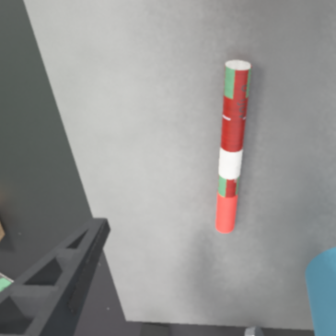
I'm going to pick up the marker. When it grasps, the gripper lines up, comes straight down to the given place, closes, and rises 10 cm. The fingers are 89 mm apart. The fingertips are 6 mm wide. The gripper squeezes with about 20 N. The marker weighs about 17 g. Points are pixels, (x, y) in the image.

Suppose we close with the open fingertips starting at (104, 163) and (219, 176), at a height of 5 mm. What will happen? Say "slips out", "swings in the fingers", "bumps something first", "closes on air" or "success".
bumps something first
